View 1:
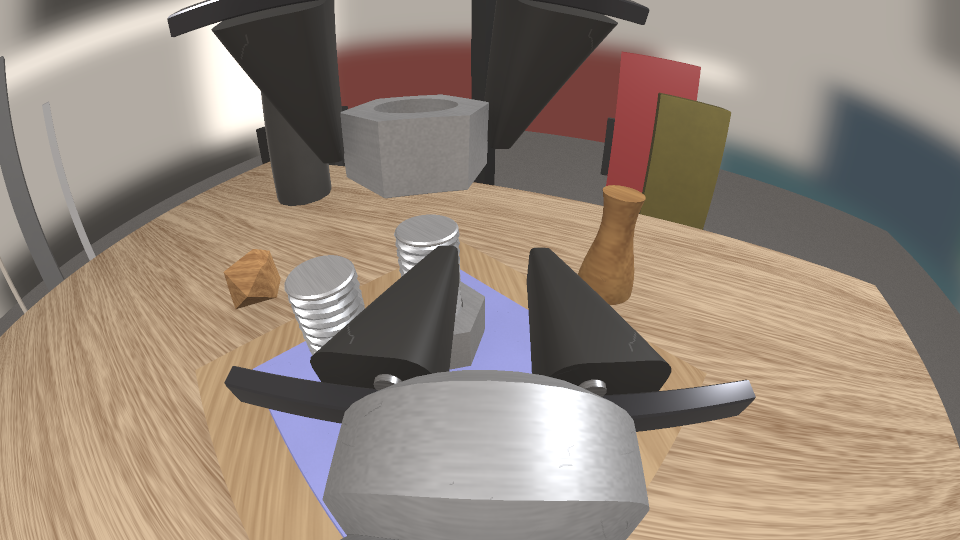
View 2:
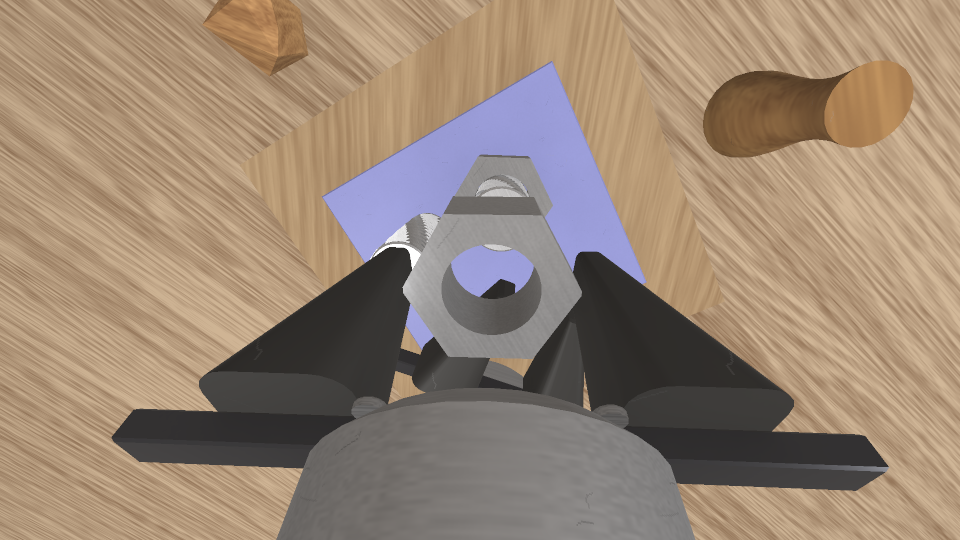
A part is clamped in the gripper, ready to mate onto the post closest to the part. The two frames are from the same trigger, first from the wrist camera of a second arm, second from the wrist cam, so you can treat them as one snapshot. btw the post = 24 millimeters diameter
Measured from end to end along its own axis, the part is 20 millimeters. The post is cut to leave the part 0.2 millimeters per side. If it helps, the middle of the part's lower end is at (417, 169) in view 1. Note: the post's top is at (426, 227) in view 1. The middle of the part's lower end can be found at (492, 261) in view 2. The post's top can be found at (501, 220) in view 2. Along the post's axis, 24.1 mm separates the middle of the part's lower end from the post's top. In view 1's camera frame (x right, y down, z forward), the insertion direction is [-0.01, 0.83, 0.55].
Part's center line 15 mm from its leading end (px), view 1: (416, 122)
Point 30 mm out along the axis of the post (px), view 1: (420, 145)
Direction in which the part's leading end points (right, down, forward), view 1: [-0.04, 0.81, 0.59]
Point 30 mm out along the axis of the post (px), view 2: (499, 243)
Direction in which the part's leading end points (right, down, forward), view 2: [0.05, -0.38, 0.92]
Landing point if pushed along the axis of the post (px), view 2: (494, 240)
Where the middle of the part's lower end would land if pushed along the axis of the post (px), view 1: (423, 237)
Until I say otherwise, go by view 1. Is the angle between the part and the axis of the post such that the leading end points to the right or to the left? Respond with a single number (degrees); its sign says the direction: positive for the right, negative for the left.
-1.3
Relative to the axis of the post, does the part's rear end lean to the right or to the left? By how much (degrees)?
1.3 deg right
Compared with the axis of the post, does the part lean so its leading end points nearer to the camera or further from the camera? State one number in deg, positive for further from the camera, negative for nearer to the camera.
+3.0
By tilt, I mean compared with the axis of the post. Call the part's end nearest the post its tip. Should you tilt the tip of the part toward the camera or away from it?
toward
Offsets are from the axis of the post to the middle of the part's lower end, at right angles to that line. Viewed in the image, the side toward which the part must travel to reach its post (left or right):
Right
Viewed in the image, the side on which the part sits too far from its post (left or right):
Left
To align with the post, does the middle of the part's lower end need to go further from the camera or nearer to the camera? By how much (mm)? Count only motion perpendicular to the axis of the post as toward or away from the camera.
7.5 mm further
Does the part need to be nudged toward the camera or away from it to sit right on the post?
Away from it
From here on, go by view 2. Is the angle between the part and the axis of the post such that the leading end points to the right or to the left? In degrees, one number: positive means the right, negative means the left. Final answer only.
-1.0
